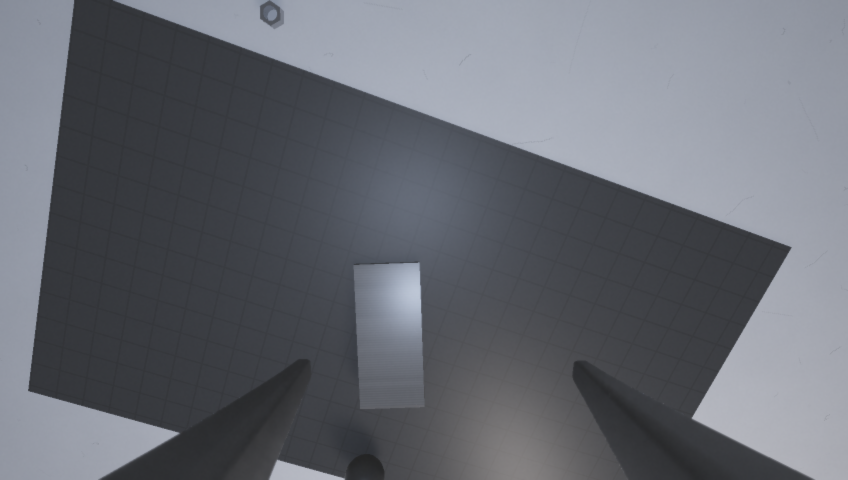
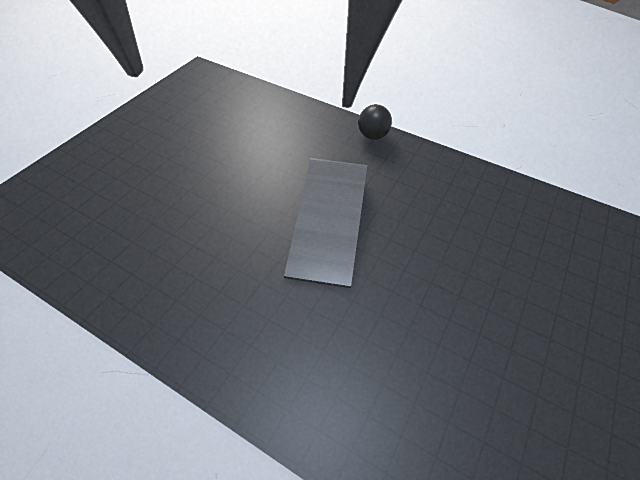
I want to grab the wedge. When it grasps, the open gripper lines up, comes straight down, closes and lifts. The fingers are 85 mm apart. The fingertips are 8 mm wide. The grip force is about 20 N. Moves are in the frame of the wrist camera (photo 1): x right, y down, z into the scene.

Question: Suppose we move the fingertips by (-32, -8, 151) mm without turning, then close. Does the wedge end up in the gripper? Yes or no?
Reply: No

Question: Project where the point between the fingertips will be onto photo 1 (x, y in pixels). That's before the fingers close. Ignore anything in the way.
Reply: (388, 286)

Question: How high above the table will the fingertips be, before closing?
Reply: 10 mm
